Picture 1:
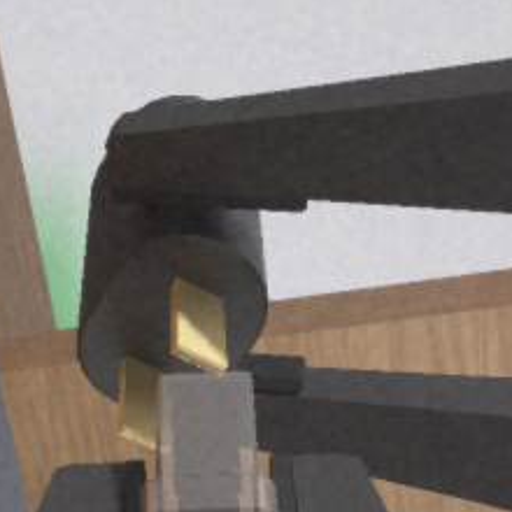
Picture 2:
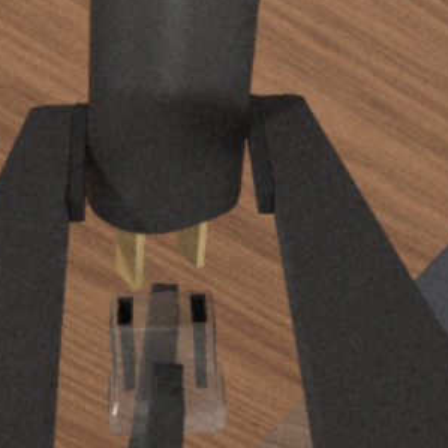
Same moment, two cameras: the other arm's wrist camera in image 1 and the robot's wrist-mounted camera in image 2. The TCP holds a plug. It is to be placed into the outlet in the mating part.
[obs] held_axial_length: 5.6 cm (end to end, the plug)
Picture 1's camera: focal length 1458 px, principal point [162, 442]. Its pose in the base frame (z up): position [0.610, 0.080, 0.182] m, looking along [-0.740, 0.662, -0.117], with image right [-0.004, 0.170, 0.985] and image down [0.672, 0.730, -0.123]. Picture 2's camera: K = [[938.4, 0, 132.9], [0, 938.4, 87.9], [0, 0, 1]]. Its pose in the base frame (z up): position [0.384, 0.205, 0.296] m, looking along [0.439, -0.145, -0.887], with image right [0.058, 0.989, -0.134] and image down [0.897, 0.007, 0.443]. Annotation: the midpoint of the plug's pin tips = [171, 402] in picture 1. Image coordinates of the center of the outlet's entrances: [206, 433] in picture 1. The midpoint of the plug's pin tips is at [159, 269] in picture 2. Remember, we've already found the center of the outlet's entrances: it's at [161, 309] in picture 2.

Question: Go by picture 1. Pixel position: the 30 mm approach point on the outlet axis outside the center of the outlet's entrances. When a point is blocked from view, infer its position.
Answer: [200, 274]
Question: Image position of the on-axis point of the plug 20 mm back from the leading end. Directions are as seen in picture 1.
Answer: [171, 309]
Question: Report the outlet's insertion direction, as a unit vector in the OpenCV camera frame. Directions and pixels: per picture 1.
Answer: [0.00, 0.67, -0.74]
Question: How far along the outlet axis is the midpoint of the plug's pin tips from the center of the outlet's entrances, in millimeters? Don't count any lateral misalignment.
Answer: 5.4 mm
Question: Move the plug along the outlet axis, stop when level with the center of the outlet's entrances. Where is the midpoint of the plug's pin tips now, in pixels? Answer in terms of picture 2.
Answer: [161, 295]
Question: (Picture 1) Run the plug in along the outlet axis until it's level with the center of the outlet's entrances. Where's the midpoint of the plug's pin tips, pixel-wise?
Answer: [171, 434]
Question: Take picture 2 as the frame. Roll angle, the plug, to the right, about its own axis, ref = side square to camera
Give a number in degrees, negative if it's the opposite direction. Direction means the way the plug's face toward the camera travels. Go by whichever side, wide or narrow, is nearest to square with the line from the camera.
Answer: 34.7
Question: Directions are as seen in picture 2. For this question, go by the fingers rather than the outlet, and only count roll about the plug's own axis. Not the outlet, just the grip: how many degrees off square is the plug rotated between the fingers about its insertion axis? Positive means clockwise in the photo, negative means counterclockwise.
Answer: -31.8°
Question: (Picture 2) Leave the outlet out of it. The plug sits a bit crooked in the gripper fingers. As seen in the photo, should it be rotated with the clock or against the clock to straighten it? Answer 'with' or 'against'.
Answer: with
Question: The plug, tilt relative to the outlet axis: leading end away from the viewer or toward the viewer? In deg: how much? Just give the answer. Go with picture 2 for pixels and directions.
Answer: 0.3° away
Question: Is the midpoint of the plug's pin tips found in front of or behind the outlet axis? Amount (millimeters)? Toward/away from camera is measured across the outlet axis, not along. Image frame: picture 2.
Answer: 3.8 mm behind
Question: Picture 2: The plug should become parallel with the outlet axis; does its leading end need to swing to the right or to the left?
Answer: Right
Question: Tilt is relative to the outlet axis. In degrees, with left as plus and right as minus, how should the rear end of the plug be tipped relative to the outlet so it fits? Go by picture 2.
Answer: +5.2°
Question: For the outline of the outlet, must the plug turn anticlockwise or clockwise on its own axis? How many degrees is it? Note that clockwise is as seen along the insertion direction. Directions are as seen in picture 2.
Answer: 31.9° clockwise
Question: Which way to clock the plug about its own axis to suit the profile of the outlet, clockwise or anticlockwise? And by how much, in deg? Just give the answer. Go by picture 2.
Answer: 31.9° clockwise
